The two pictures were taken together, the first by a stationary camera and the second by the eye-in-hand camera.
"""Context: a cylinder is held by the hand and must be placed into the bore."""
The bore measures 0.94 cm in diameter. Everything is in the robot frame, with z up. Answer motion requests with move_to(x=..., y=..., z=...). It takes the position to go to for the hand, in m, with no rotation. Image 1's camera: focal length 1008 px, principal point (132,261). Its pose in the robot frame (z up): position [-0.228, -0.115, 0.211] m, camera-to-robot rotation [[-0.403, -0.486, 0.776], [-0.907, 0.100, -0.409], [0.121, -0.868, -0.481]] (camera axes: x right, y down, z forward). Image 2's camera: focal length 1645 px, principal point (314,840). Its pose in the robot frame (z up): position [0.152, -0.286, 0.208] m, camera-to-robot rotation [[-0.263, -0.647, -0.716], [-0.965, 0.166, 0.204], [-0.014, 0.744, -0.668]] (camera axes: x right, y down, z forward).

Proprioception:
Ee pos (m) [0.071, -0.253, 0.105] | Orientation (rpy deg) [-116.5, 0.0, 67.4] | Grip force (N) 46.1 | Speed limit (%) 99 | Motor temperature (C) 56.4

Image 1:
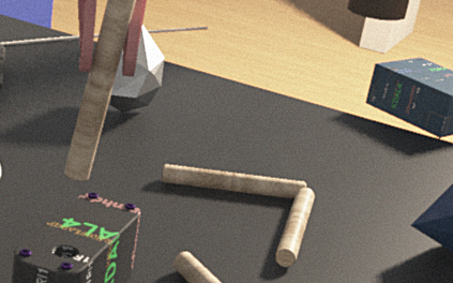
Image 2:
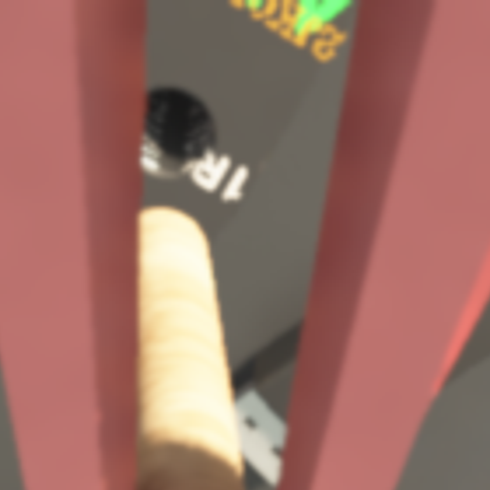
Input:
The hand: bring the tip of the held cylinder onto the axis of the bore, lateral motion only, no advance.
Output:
move_to(x=0.069, y=-0.251, z=0.105)
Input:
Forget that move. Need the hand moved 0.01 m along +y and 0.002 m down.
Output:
move_to(x=0.071, y=-0.243, z=0.103)
